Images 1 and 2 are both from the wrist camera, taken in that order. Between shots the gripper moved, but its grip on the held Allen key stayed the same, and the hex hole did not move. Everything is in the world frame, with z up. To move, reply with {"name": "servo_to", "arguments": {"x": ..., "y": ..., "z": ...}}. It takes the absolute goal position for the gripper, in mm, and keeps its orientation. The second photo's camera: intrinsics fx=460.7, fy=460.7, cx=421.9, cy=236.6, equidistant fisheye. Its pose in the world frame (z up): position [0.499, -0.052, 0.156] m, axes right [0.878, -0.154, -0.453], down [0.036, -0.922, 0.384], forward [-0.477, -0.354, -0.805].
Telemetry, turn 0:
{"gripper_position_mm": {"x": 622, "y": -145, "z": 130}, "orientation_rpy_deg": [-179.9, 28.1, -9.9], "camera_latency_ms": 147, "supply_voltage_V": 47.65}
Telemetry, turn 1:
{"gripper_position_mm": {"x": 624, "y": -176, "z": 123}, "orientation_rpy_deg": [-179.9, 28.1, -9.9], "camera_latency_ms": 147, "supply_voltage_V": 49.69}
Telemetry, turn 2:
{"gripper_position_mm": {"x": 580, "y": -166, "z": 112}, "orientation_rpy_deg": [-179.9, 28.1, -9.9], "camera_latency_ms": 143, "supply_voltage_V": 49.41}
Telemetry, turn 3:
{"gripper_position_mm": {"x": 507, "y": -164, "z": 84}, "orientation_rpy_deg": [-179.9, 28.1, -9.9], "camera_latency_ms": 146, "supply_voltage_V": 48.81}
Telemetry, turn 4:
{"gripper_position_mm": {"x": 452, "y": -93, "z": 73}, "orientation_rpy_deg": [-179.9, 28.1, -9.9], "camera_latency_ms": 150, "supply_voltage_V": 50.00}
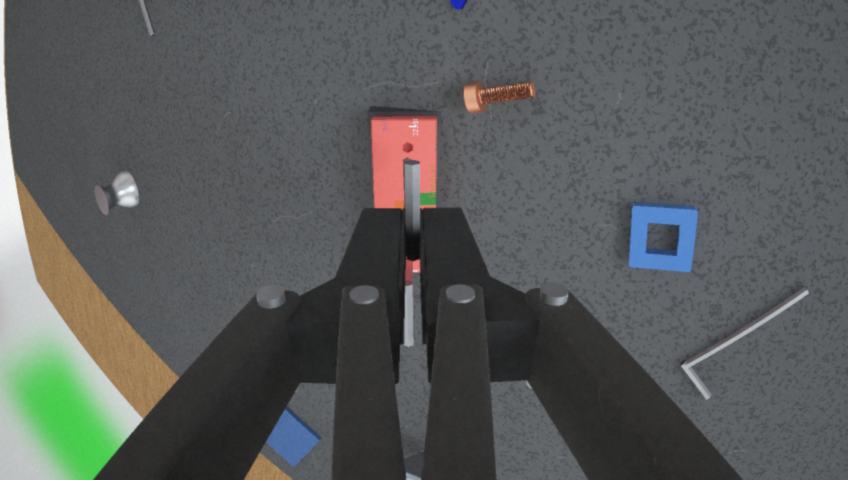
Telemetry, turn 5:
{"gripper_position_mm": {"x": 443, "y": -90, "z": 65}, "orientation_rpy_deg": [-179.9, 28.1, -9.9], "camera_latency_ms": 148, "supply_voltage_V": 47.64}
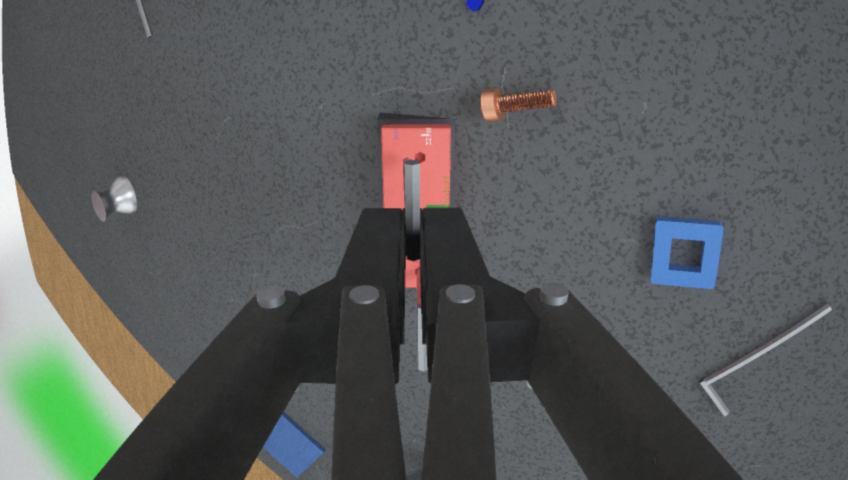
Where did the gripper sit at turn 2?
{"x": 580, "y": -166, "z": 112}
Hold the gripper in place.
{"name": "servo_to", "arguments": {"x": 443, "y": -90, "z": 65}}
